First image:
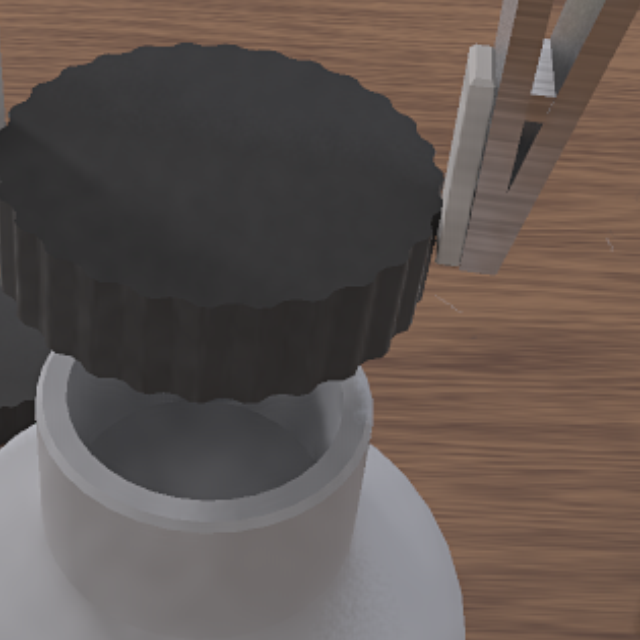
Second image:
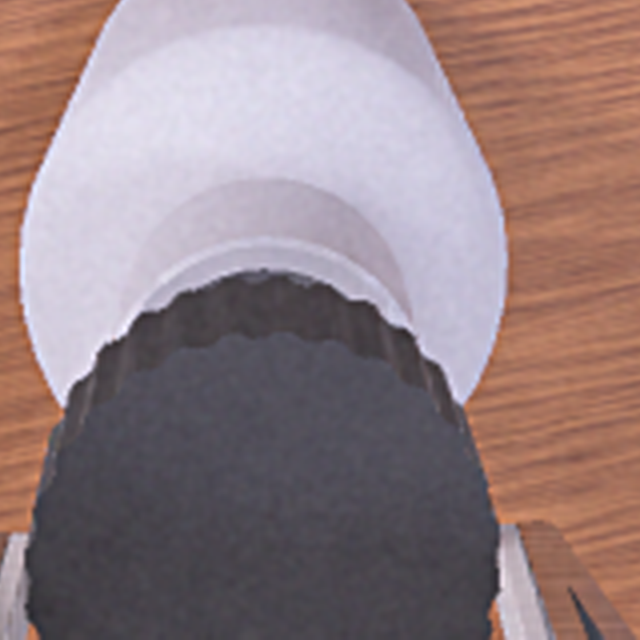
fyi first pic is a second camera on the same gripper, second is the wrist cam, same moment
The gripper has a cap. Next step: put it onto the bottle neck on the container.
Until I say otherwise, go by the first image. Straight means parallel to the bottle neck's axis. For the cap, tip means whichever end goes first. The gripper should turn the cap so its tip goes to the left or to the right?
So the tip goes to the right.

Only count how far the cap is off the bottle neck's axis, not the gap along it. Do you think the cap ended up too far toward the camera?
No

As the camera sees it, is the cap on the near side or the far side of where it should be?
the far side

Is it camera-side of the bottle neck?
No.
